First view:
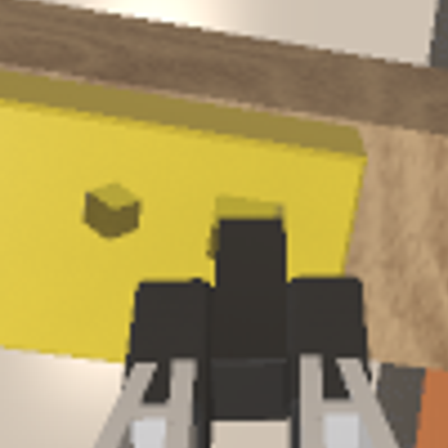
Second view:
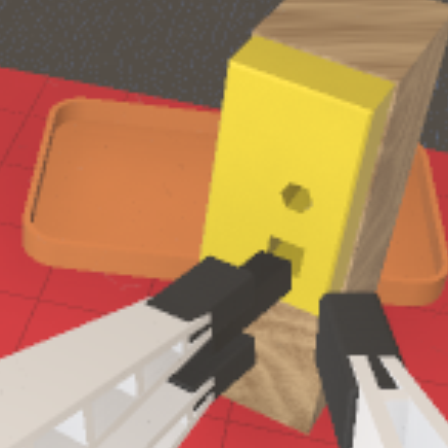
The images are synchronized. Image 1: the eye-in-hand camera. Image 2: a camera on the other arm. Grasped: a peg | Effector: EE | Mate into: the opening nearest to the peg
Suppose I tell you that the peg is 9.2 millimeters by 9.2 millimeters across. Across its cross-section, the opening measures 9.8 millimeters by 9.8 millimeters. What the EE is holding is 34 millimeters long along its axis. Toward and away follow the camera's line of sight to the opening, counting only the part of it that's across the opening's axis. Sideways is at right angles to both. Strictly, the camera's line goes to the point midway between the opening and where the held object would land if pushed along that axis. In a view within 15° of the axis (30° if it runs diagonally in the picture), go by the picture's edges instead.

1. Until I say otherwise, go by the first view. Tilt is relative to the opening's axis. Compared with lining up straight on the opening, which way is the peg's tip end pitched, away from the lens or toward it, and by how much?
Toward the lens, 11°

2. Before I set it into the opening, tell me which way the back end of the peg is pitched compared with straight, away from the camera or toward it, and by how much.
Away from the camera by 11°

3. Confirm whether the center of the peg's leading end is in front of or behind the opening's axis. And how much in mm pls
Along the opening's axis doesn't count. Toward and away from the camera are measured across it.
0.1 mm behind

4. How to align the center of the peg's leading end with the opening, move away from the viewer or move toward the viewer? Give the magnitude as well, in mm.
0.1 mm toward

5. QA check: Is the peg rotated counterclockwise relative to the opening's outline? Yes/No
Yes

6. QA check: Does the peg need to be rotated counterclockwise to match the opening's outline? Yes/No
No

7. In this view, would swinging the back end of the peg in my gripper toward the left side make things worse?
Yes

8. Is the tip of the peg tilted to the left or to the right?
The tip is tilted to the right.

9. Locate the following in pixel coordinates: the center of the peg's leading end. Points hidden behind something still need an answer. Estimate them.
(252, 243)

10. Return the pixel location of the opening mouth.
(245, 231)

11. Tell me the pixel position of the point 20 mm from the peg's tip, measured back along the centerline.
(251, 326)

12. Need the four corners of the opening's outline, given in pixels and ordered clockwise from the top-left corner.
(216, 193), (285, 204), (273, 267), (205, 258)

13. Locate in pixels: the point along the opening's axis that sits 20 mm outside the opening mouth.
(248, 285)

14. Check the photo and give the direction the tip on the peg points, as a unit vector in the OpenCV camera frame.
[-0.05, -0.52, 0.86]

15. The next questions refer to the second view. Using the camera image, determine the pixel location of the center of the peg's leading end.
(276, 269)

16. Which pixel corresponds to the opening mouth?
(284, 256)

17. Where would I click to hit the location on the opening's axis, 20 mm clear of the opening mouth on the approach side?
(252, 300)

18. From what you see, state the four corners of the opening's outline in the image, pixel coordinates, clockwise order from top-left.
(270, 235), (305, 249), (298, 278), (264, 264)

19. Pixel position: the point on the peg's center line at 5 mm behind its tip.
(265, 278)

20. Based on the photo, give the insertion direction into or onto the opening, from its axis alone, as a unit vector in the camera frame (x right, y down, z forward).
[0.47, -0.53, 0.71]

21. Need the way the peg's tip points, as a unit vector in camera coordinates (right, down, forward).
[0.63, -0.45, 0.63]

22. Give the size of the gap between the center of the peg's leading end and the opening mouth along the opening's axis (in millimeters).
4.8

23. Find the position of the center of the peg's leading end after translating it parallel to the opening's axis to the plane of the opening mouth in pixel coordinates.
(284, 259)

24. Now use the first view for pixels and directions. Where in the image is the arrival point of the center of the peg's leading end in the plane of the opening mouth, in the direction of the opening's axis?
(251, 231)
